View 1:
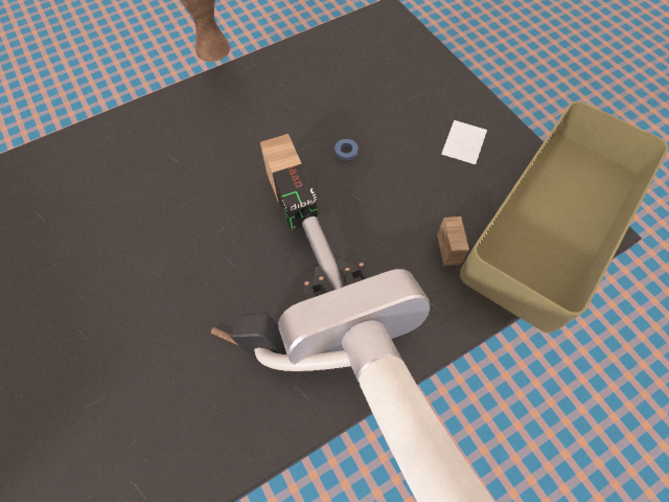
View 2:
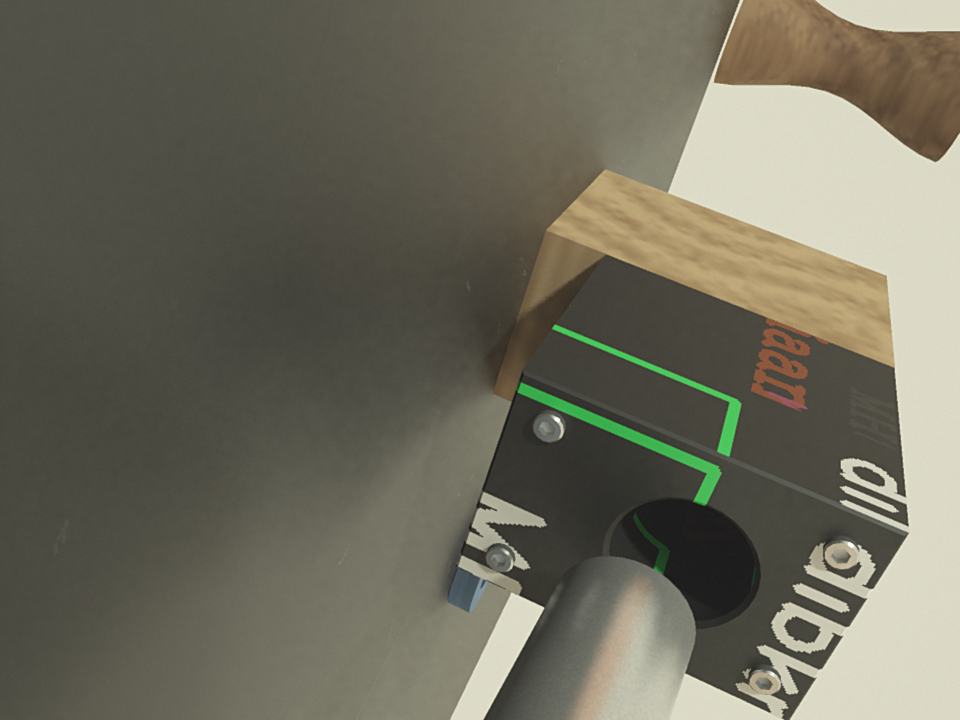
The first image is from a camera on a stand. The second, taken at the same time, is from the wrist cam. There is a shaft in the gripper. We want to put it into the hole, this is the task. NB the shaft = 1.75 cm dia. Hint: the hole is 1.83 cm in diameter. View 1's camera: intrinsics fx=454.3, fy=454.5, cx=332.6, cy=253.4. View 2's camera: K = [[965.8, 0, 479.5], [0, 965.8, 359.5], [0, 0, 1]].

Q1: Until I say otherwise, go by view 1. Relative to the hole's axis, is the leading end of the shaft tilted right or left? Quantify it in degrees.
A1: 0°
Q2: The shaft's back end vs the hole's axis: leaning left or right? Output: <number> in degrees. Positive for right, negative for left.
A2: 0
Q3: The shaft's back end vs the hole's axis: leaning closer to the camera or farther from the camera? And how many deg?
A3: Farther, 3°
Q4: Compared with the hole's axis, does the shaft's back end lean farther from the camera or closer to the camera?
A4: Farther
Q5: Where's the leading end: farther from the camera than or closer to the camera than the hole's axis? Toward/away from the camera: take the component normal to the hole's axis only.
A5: Farther
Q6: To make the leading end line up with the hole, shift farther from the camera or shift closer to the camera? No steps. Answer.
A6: Closer
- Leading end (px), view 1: (308, 219)
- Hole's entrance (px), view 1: (303, 213)
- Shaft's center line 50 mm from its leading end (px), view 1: (326, 259)
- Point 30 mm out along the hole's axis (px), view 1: (312, 236)
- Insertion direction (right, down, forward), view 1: [-0.36, -0.84, 0.41]
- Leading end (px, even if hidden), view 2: (626, 608)
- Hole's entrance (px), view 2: (679, 565)
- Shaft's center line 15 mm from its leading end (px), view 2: (591, 691)
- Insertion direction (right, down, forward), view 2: [0.33, -0.40, 0.86]
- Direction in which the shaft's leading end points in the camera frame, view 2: [0.39, -0.39, 0.84]
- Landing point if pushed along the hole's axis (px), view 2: (638, 572)
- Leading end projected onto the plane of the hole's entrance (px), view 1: (306, 214)
